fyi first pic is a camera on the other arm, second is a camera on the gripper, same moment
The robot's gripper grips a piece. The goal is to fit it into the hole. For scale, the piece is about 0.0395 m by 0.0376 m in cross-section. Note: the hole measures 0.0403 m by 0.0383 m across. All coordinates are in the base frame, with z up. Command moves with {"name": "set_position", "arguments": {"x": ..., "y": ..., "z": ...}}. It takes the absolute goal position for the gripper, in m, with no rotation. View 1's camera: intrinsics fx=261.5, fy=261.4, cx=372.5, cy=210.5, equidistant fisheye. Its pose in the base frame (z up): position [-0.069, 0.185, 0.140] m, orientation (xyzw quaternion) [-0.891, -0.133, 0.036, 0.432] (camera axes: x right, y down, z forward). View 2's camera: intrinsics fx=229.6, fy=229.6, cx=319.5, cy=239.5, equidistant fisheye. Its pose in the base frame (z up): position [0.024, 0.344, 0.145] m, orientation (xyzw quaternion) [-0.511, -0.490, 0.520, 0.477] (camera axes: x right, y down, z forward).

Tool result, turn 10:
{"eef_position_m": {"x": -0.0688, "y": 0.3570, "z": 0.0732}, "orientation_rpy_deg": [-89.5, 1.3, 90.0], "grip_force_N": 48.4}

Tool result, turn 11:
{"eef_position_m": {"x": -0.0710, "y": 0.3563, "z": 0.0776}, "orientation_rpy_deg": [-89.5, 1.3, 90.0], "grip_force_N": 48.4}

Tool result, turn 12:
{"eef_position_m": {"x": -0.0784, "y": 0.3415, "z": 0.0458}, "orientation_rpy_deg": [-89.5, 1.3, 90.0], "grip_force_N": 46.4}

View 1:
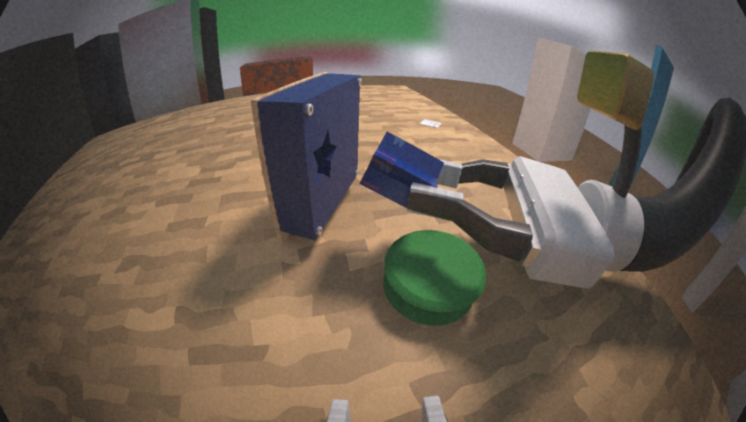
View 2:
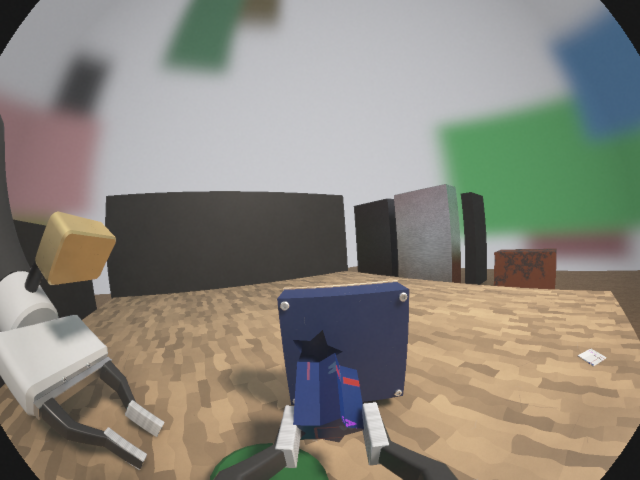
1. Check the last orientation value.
[-89.5, 1.3, 90.0]
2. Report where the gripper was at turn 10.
{"x": -0.0688, "y": 0.3570, "z": 0.0732}
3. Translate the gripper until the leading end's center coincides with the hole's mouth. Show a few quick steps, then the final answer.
Now at {"x": -0.0784, "y": 0.3415, "z": 0.0458}
Move by {"x": -0.0317, "y": -0.0073, "z": -0.0019}
x: -0.0784 - 0.0317 = -0.1101
y: 0.3415 - 0.0073 = 0.3342
z: 0.0458 - 0.0019 = 0.0439
Answer: {"name": "set_position", "arguments": {"x": -0.1101, "y": 0.3342, "z": 0.0439}}
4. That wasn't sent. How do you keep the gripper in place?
{"name": "set_position", "arguments": {"x": -0.0784, "y": 0.3415, "z": 0.0458}}
